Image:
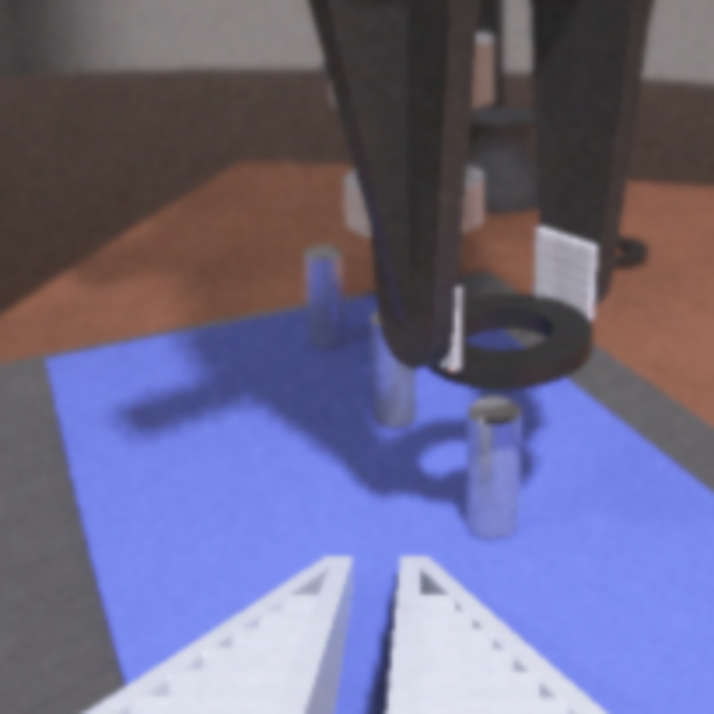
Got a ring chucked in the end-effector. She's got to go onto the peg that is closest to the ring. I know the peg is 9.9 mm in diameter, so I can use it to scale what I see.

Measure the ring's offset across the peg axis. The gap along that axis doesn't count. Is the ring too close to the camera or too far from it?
Too close

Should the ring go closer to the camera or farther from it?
Farther

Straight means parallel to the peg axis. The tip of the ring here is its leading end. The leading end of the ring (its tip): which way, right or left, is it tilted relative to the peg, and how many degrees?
Right, 2°

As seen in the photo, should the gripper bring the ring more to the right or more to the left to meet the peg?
It should bring it more to the left.

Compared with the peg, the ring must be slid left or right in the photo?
Left
